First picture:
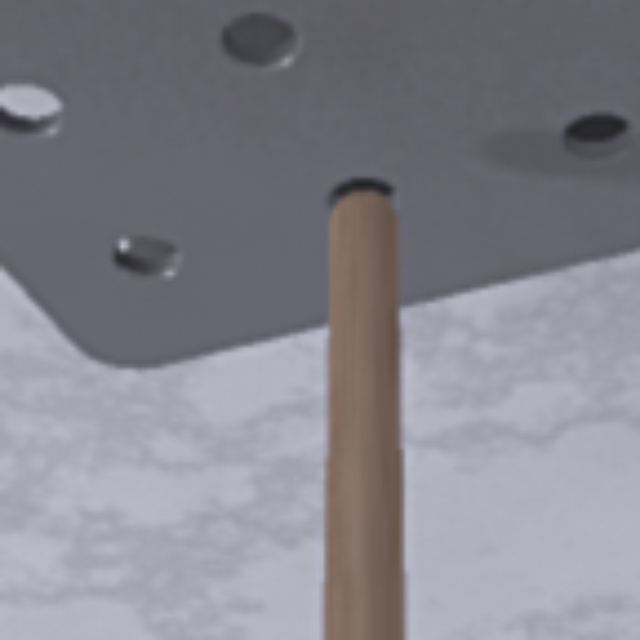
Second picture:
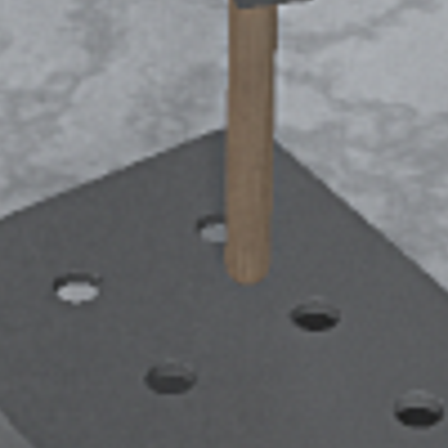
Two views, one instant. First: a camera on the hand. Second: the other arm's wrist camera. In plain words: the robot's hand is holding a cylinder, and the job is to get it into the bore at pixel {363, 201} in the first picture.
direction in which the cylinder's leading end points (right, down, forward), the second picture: [0.06, 0.69, 0.72]
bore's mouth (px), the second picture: (315, 314)
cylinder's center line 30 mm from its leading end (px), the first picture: (364, 581)
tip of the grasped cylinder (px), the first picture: (364, 199)
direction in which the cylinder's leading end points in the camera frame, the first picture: [0.00, -0.71, 0.70]
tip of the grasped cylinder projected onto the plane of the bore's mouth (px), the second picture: (246, 323)
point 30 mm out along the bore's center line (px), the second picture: (324, 93)
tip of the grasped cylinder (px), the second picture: (247, 279)
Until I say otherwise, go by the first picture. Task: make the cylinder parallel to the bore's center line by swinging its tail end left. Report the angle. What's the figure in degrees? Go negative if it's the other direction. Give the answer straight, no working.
0.0
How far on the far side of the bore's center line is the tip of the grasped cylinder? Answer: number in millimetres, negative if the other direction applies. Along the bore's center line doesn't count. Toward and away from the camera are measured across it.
-7.8
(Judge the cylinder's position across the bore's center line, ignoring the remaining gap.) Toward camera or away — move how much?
7.8 mm away from the camera.
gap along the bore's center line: 6.2 mm
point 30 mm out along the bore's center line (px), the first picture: (363, 550)
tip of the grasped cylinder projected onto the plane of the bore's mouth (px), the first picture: (364, 135)
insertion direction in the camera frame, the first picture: [0.00, -0.71, 0.70]
